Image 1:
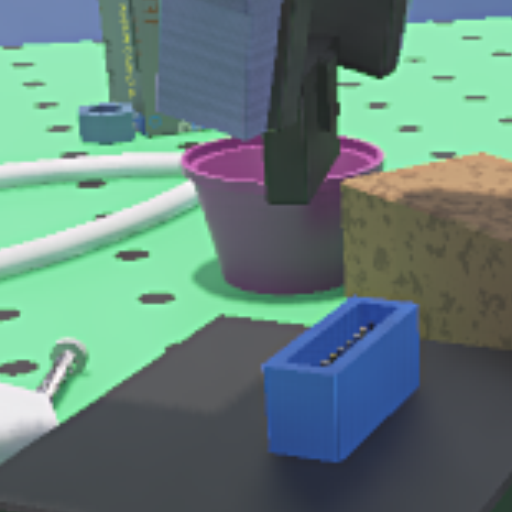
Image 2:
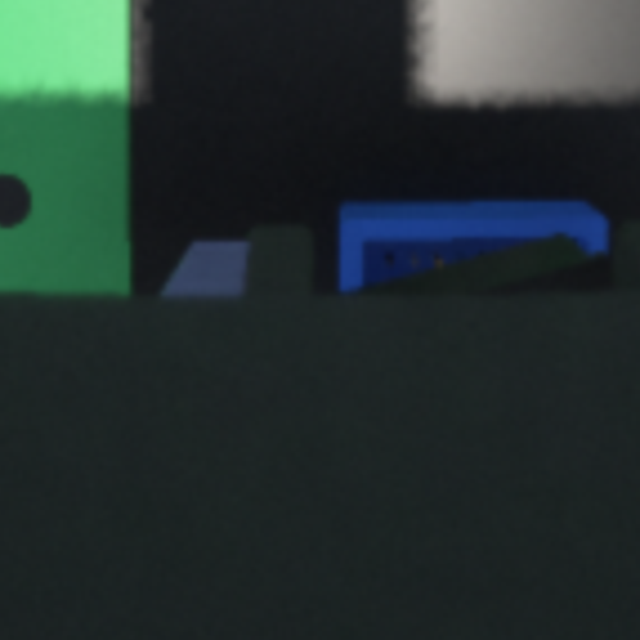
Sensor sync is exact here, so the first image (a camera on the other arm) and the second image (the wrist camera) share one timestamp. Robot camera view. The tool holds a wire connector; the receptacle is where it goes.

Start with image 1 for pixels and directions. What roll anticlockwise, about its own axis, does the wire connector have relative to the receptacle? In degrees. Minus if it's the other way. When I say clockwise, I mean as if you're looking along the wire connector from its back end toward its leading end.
+15
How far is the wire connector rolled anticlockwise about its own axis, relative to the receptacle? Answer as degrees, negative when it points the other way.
+15
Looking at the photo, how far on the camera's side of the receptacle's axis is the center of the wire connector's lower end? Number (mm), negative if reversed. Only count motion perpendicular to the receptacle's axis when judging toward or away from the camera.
+3.7
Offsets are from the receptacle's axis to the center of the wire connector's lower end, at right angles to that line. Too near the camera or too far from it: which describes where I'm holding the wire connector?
Too near the camera.
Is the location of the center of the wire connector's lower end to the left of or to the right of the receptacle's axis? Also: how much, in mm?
Left, 3.8 mm
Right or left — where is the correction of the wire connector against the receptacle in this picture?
Right
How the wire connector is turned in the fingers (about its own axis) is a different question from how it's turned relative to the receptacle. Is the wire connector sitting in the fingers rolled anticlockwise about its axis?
Yes
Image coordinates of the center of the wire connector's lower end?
(305, 179)
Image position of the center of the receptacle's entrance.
(344, 333)
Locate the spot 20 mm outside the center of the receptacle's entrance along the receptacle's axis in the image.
(336, 175)
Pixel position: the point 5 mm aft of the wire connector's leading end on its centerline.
(302, 136)
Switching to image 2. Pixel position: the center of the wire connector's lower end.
(448, 291)
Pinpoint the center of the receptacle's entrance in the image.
(476, 265)
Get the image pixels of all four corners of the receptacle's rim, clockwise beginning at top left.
(361, 239), (588, 235), (587, 289), (361, 293)
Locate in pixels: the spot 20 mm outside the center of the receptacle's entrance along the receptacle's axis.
(501, 308)
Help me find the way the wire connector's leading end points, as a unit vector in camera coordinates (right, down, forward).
[0.00, 0.00, 1.00]
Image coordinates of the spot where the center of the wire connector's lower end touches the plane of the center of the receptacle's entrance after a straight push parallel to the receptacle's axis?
(429, 248)
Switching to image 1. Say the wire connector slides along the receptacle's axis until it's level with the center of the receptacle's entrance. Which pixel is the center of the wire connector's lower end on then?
(314, 344)
